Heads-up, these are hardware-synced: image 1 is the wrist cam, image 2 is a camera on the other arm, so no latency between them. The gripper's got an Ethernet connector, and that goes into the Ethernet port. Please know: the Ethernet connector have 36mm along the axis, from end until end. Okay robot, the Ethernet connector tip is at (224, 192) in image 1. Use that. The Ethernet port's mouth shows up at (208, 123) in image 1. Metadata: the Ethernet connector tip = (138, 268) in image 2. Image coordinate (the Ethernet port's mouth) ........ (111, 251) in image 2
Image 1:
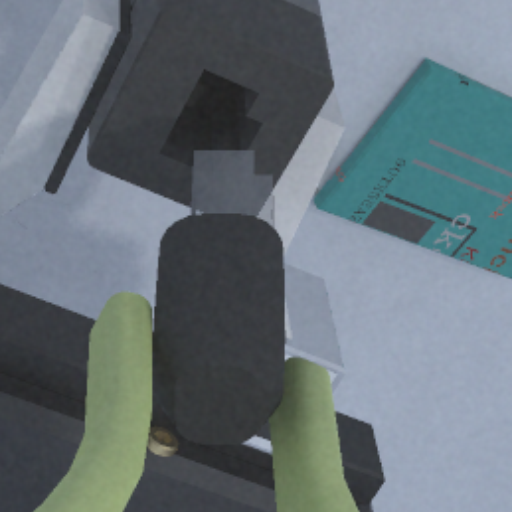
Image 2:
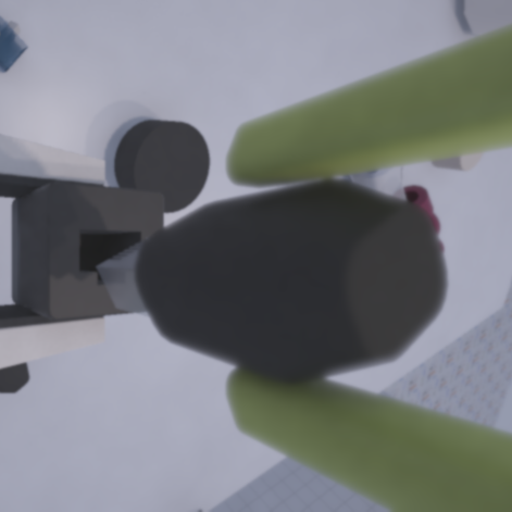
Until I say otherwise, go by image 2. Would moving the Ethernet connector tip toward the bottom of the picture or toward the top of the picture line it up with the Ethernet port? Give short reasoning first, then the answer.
Tip at (138, 268), Ethernet port at (111, 251)
Gap along the axis ≈ 11.1 mm
Pushed straight in, it lands at (103, 265)
Its miss has a component of 14.9 px toward the bottom of the picture
Scale that way ≈ 5.82 px/mm
Offset = 14.9 / 5.82 = 2.6 mm
Answer: Up
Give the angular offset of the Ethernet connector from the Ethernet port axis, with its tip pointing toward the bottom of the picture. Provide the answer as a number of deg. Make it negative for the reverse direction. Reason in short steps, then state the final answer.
Tip at (138, 268)
30 mm back along its center line: (319, 277)
If it were straight, that would be at (338, 282)
The difference has a component of 4.9 px toward the top of the picture
At about 12.72 px/mm, that's 4.9 / 12.72 = 0.4 mm
Its rear end leans asin(0.4 / 30) = 1° that way, so its tip points toward the bottom of the picture
Answer: 1
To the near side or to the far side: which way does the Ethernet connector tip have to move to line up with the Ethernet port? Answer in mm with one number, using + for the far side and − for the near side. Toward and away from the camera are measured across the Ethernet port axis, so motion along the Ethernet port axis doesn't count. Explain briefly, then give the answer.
Image 2: tip at (138, 268), Ethernet port at (111, 251)
Image 1: tip at (224, 192), Ethernet port at (208, 123)
Let g be the gap along the axis, d the offset away from image 2's camera, and s the offset downward in image 2
s ≈ 2.6 mm
In image 2 it looks 3.8 mm out along the axis: 0.48 g + 0.88 d - 0.03 s = 3.8
In image 1 it looks 7.7 mm out along the axis: 0.48 g - 0.75 d + 0.46 s = 7.7
Solving: g = 11.0 mm, d = -1.6 mm
Answer: 1.6
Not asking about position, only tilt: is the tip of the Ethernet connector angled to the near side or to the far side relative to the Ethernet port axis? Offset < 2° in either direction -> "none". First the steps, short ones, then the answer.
Tip at (138, 268)
30 mm back along its center line: (319, 277)
If it were straight, that would be at (338, 282)
The difference has a component of 18.3 px to the near side
At about 7.56 px/mm, that's 18.3 / 7.56 = 2.4 mm
Its rear end leans asin(2.4 / 30) = 5° that way, so its tip points to the far side
Answer: Far side
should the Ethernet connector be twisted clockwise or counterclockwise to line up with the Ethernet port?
clockwise
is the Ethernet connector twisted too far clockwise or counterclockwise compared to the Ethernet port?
counterclockwise
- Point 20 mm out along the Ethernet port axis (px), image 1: (213, 214)
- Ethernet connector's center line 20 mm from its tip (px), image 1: (220, 303)
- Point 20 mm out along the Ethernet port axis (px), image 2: (186, 251)
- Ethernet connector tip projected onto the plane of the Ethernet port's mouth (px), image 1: (220, 143)
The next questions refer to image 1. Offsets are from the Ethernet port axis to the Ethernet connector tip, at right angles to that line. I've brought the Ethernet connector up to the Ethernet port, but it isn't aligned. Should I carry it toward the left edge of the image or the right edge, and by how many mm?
The left edge, 1.3 mm
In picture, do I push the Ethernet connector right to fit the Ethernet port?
No
